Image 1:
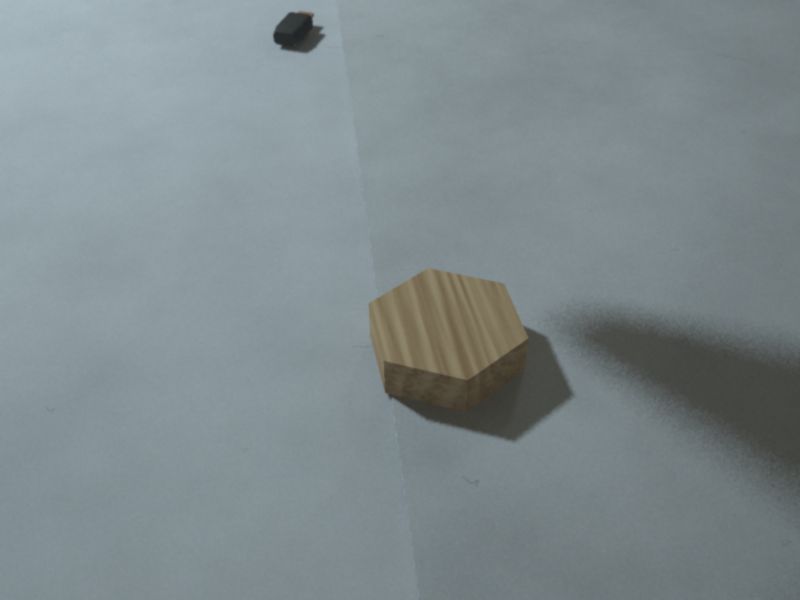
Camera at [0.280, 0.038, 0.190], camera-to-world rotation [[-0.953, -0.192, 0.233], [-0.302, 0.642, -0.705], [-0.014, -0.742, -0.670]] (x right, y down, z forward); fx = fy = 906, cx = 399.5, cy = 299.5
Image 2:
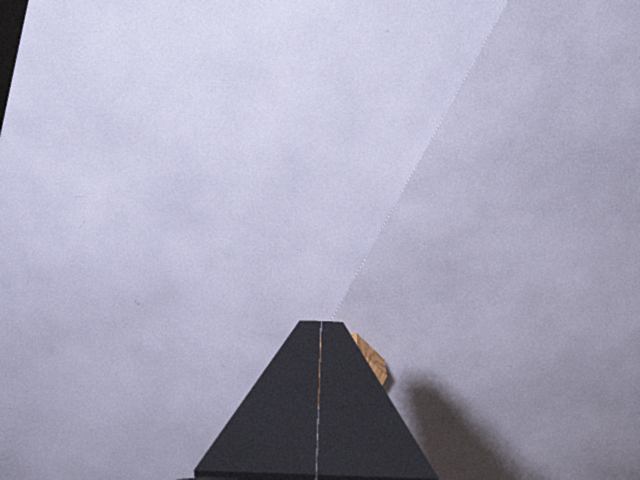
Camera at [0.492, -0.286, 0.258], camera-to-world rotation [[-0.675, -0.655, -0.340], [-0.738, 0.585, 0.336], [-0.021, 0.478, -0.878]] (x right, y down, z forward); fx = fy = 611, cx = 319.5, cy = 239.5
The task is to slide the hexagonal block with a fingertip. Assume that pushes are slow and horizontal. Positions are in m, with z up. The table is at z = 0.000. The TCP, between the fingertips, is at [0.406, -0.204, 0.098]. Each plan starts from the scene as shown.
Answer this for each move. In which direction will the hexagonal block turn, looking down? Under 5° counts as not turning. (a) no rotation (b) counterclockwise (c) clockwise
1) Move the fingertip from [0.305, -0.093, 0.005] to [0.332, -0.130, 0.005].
c
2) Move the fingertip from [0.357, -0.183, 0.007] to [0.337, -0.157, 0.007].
a
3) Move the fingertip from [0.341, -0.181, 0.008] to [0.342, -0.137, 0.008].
b
